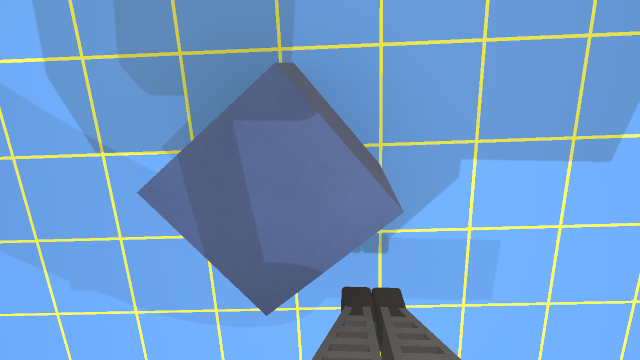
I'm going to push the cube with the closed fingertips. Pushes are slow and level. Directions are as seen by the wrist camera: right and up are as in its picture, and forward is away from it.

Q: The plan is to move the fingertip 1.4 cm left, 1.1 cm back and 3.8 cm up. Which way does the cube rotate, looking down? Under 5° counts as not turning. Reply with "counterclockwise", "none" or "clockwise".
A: counterclockwise
